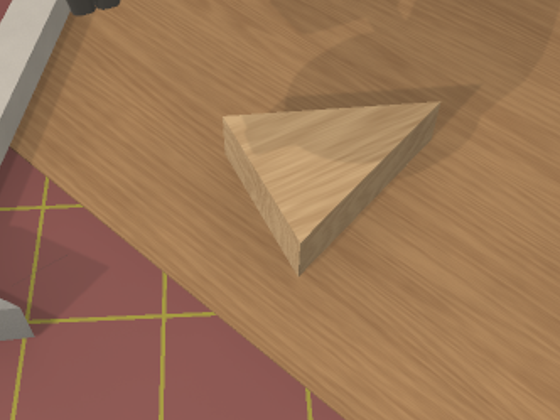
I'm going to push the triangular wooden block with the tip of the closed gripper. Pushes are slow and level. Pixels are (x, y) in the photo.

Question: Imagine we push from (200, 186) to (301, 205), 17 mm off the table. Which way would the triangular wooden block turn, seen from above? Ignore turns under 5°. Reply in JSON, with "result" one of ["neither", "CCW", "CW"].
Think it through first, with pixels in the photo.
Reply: In the photo, it goes mostly right.
The center of mass is at (320, 168).
The push's line passes below the center of mass.
Pushing right, below the center of mass, turns it counterclockwise.
Answer: {"result": "CCW"}
